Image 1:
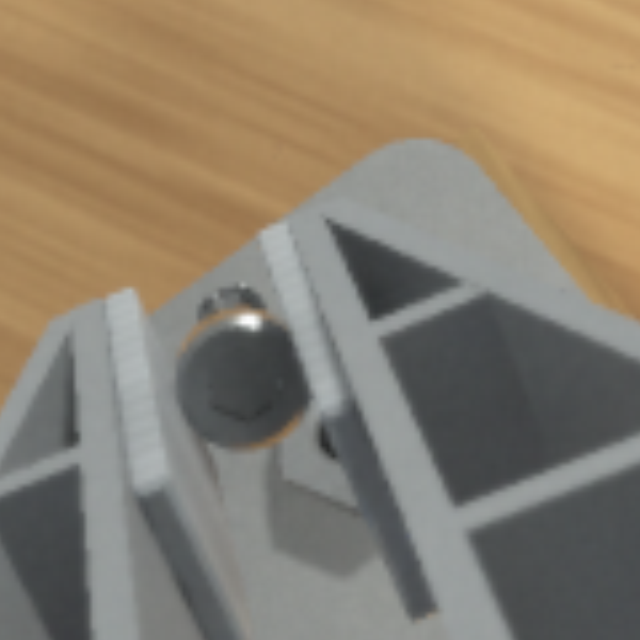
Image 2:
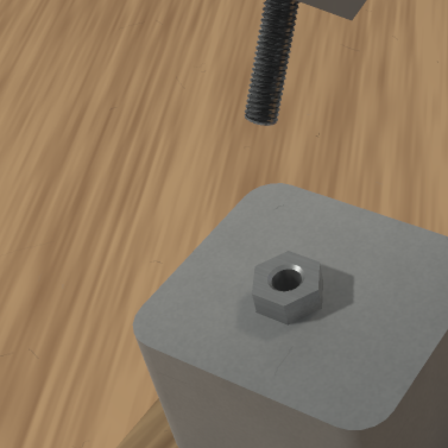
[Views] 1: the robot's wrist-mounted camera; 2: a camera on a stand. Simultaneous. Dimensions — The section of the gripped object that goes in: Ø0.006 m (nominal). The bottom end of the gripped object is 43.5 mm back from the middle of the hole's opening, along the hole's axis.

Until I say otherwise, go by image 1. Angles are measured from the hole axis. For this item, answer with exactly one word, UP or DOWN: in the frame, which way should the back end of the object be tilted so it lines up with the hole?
UP
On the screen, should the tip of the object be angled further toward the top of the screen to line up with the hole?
No
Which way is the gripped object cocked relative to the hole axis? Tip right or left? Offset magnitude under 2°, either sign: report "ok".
Left
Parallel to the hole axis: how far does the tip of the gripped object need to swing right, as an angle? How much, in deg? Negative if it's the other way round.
9
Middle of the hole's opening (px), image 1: x=347, y=429
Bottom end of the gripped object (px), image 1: x=234, y=320
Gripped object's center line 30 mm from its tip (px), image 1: x=243, y=383
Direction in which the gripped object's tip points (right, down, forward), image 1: [0.10, -0.16, 0.98]
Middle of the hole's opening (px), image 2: x=286, y=277
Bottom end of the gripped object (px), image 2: x=260, y=119
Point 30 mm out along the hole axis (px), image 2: x=262, y=166
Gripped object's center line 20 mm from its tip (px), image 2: x=280, y=7
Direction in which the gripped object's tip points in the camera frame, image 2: [-0.22, 0.89, 0.40]
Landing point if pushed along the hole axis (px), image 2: x=296, y=289
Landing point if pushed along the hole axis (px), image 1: x=306, y=436
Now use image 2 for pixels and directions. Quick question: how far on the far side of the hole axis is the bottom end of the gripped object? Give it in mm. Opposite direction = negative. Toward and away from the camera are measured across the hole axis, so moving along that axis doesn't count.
-3.8
